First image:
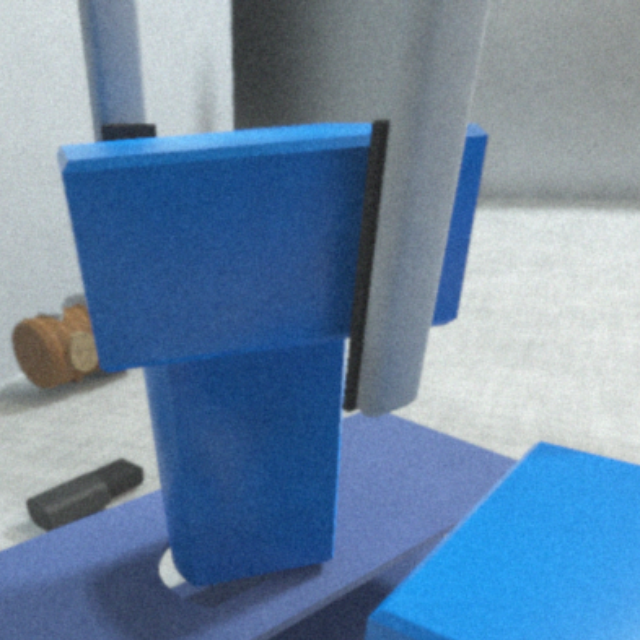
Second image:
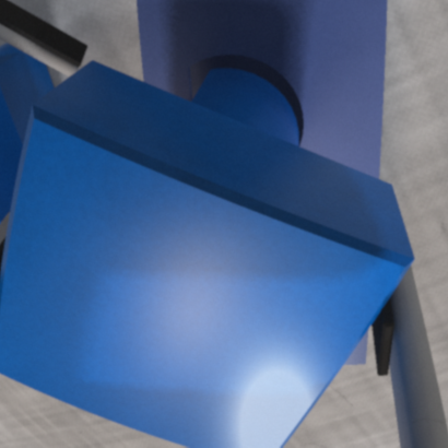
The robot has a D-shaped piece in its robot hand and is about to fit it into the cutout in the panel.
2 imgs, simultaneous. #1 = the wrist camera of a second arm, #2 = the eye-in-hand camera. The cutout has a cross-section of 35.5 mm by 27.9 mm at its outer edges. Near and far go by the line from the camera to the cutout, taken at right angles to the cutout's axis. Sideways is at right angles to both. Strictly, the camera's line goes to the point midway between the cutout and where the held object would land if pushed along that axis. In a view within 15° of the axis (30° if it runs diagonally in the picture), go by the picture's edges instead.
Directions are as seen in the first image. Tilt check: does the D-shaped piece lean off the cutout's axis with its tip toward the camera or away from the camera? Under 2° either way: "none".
none
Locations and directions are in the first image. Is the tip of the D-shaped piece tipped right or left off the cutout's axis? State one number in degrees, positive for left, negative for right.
-2
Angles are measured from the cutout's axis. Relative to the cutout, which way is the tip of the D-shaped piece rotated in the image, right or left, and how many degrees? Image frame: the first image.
Right, 2 degrees
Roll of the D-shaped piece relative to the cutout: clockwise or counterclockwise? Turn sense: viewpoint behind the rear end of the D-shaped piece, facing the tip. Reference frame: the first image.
clockwise
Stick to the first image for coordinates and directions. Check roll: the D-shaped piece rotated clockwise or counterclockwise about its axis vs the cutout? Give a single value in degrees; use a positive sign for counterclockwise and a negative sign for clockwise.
-24
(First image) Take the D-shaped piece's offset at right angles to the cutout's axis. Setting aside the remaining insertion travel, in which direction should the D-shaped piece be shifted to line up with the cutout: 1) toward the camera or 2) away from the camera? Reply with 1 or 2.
1
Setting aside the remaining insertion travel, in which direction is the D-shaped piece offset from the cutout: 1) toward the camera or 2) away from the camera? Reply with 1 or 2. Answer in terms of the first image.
2
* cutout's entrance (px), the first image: [239, 557]
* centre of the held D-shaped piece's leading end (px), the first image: [252, 550]
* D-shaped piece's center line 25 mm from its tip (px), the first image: [247, 444]
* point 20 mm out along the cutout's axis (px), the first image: [237, 474]
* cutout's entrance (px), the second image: [232, 123]
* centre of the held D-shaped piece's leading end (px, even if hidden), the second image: [228, 135]
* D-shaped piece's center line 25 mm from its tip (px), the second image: [212, 180]
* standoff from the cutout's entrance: 1.1 mm
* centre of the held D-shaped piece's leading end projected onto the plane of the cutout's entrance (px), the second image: [228, 133]
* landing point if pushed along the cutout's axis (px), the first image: [252, 554]
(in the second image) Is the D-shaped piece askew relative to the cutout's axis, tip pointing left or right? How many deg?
0°
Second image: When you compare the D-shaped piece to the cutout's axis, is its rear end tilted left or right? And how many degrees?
0°
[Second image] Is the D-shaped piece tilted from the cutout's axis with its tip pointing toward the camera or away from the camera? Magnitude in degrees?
away, 2°
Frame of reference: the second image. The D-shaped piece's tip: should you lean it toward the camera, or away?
toward
